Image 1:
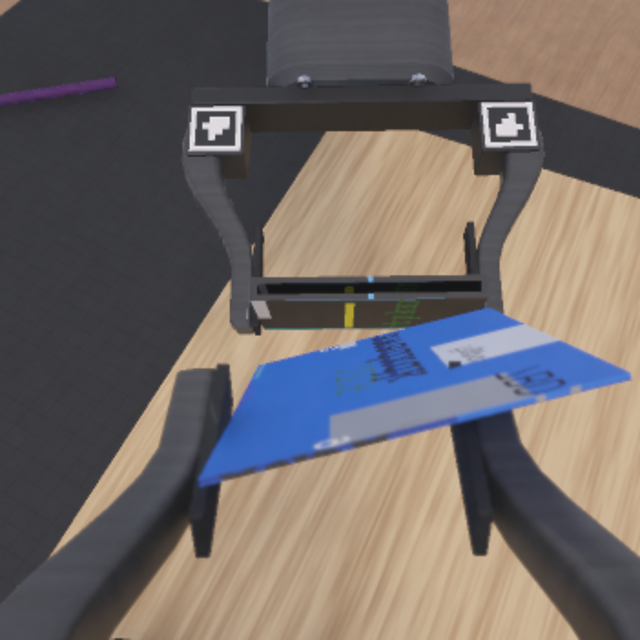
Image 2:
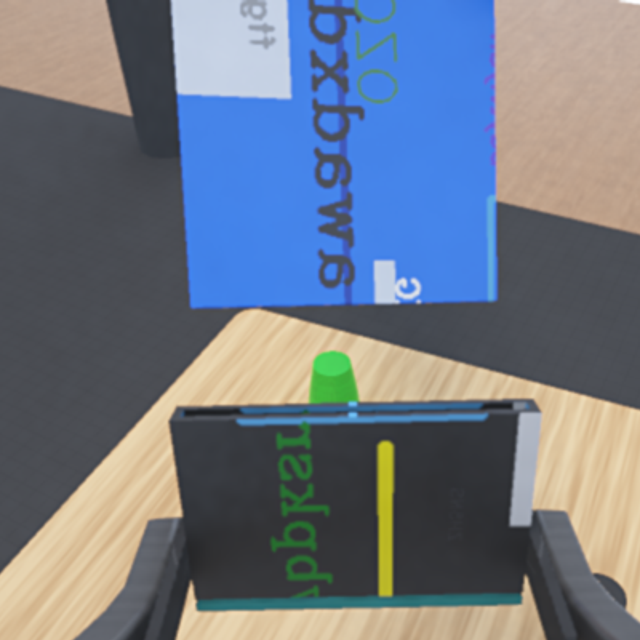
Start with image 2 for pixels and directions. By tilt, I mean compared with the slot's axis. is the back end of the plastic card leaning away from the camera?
yes
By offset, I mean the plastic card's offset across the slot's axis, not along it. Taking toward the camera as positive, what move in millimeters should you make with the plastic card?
15.2 mm
